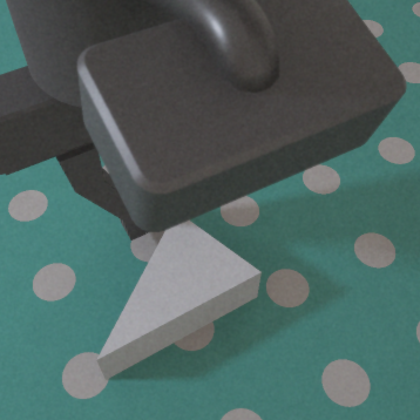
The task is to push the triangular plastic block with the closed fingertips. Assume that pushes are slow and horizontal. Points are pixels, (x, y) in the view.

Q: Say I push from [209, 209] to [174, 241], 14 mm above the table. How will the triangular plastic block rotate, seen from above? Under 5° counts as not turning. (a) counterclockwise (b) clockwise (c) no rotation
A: a
